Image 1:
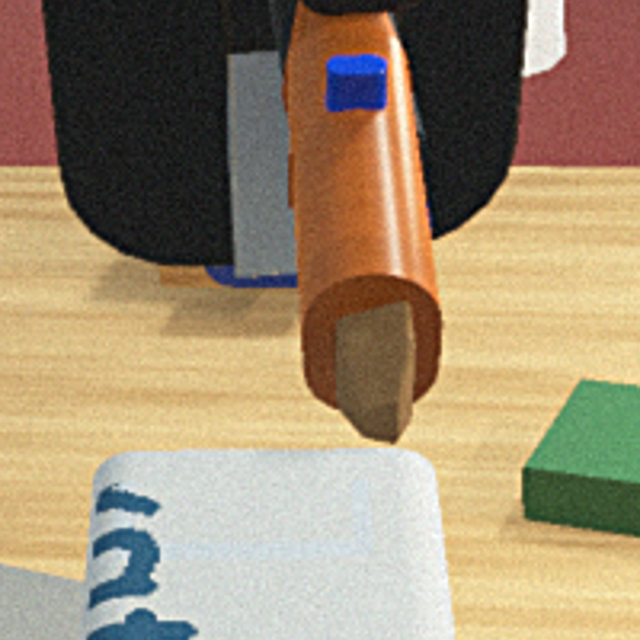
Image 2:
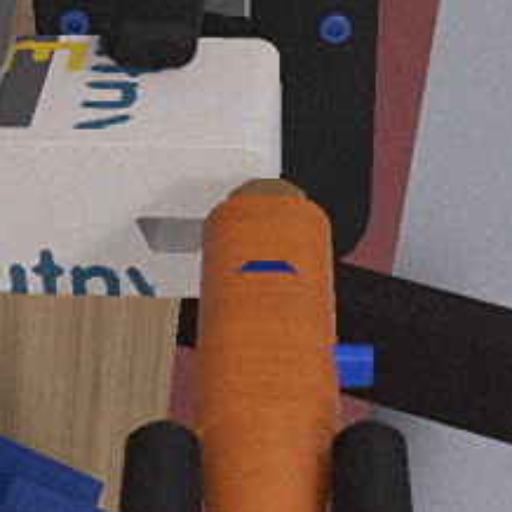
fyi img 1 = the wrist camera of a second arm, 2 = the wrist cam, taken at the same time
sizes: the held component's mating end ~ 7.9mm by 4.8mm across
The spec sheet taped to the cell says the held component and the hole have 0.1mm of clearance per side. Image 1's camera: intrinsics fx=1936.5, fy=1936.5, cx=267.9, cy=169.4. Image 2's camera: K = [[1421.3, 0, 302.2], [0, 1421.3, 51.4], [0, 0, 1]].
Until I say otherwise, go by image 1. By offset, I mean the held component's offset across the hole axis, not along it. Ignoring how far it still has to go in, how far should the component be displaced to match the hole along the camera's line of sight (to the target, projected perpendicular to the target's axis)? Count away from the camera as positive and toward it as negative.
+10.0 mm

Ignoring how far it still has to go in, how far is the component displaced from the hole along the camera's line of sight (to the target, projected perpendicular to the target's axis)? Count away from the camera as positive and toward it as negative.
-10.0 mm

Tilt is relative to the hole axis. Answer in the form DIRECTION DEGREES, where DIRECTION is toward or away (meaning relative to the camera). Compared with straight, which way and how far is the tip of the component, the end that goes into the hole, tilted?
away 2.9

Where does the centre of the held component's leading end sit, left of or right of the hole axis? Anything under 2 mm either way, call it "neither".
right

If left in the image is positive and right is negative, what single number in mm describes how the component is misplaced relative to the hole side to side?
-9.3 mm
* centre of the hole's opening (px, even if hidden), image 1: (238, 569)
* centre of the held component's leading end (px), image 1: (379, 423)
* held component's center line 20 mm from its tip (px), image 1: (359, 216)
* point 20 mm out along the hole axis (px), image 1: (237, 361)
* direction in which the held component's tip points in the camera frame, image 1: [0.03, 0.62, -0.78]
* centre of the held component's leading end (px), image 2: (267, 187)
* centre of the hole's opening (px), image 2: (174, 236)
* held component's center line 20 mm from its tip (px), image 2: (266, 324)
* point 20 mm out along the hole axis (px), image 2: (151, 370)
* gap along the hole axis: 2.3 mm
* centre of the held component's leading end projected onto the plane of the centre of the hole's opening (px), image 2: (268, 173)
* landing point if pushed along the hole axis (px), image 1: (381, 450)

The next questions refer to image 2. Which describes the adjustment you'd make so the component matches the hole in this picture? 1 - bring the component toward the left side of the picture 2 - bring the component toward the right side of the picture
1

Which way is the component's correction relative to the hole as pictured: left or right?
Left
